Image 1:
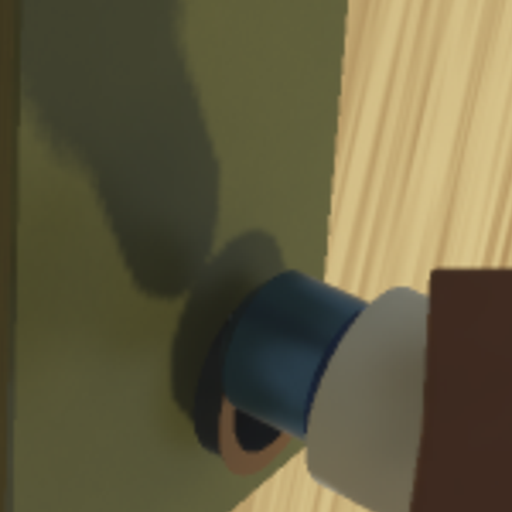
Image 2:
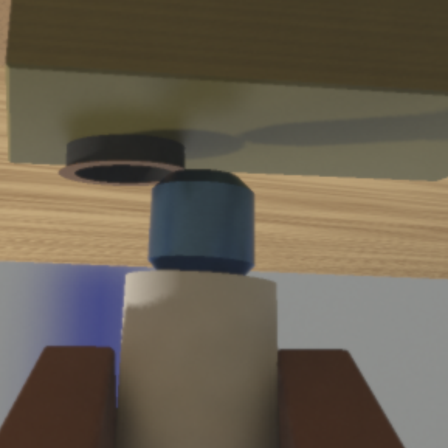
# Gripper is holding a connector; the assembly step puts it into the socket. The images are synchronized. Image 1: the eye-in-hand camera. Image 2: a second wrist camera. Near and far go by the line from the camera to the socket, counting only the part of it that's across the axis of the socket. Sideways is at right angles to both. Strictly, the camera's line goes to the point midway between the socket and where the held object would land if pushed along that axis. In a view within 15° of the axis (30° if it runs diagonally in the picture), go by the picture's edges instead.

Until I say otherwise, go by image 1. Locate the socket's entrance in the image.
[275, 382]
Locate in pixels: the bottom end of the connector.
[251, 330]
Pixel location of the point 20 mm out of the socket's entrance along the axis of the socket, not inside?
[437, 446]
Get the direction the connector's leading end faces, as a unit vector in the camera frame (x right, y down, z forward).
[-0.86, -0.29, 0.42]
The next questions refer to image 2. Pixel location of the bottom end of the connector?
[203, 177]
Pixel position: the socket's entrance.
[125, 174]
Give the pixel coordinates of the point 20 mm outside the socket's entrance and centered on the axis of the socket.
[122, 316]
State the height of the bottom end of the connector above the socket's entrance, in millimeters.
1.4 mm
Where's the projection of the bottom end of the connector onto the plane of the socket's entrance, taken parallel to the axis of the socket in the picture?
[203, 167]
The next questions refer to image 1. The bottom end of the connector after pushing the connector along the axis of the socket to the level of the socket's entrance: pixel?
[240, 326]
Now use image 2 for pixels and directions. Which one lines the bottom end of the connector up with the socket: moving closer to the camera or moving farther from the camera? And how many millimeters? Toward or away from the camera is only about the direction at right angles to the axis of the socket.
farther, 5.4 mm
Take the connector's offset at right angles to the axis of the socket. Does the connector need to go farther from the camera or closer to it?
Farther from the camera, by 5.4 mm.
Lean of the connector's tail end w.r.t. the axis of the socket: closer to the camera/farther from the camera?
closer
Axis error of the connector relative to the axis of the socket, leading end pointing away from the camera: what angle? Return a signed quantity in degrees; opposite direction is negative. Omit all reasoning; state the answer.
3
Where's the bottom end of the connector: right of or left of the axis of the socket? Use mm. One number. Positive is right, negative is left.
11.6
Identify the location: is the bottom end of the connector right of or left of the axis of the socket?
right
